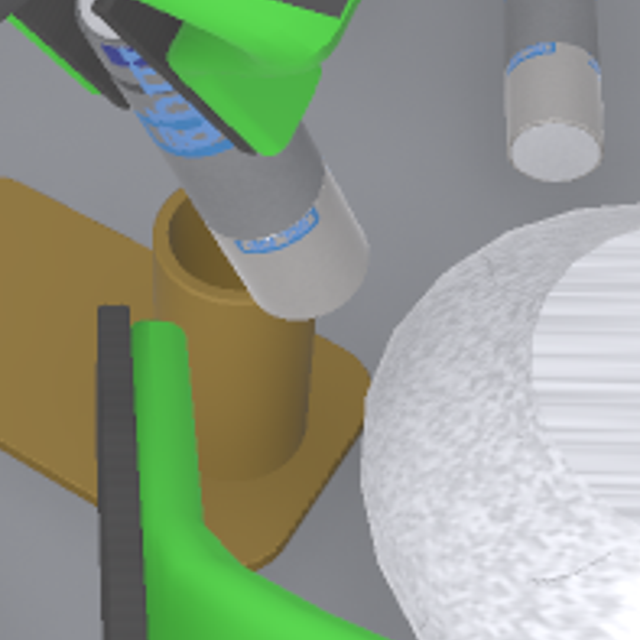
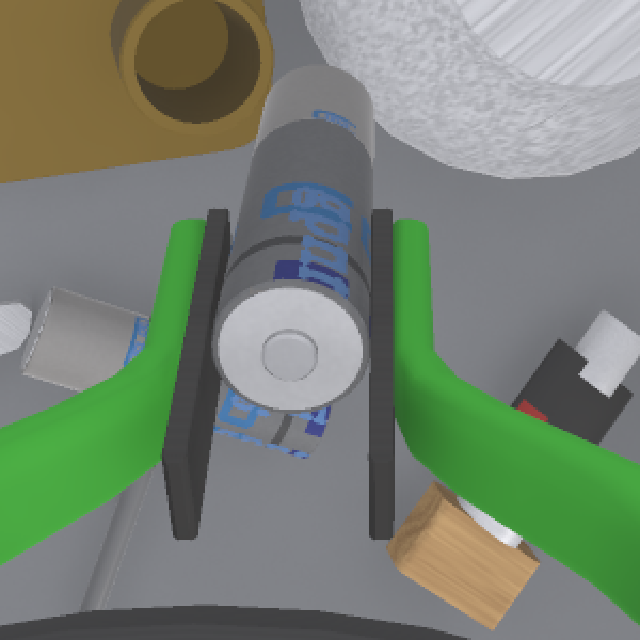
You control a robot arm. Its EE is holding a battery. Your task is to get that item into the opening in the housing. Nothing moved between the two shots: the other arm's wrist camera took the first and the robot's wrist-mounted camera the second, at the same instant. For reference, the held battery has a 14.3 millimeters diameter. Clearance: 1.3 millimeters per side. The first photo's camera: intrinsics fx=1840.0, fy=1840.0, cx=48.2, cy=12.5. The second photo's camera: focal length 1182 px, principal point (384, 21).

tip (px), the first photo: (308, 266)
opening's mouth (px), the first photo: (237, 234)
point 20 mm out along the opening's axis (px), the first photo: (241, 124)
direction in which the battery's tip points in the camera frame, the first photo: [0.41, 0.62, 0.67]
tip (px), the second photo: (319, 114)
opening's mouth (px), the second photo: (198, 61)
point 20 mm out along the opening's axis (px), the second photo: (216, 80)
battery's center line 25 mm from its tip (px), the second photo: (307, 211)
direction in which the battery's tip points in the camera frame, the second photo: [0.00, -0.35, 0.94]
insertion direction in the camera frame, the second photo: [-0.26, -0.08, 0.96]
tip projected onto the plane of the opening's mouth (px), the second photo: (302, 102)
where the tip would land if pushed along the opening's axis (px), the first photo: (303, 326)

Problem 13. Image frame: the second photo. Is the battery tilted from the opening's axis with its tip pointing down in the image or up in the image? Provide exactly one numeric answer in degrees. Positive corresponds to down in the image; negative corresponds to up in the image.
-16

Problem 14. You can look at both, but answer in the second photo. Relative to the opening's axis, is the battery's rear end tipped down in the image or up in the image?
down

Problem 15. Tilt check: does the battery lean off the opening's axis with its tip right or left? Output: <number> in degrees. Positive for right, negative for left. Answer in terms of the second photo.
14

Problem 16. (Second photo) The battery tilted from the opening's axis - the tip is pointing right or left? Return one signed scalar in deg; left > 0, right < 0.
-14

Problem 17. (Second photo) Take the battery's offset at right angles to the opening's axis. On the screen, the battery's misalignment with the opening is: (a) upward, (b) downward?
(b) downward

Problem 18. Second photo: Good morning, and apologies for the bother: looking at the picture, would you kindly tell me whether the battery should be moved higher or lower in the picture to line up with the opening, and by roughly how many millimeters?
Higher, by 6.1 mm
